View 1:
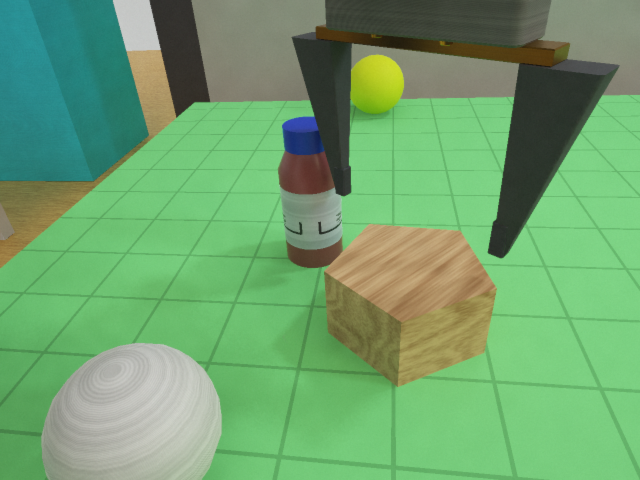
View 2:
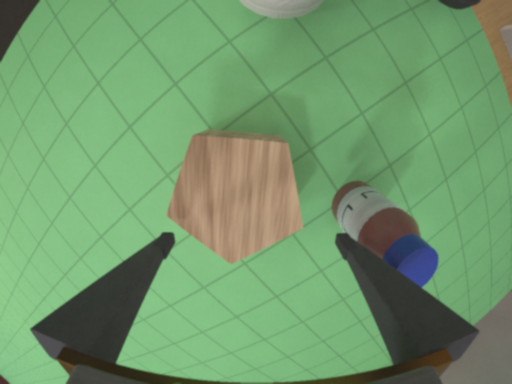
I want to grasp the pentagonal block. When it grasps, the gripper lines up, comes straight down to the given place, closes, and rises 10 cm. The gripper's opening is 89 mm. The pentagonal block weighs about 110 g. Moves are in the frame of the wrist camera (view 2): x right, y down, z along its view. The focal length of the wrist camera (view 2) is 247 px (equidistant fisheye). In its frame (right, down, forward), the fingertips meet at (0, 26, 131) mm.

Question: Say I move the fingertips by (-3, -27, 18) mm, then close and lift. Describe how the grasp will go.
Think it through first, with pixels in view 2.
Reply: Open fingertips: (179, 189) and (322, 190)
Their height above the table: 30 mm
Way in: a finger hits the pentagonal block at (172, 201).
Answer: A finger hits the pentagonal block on the way in.
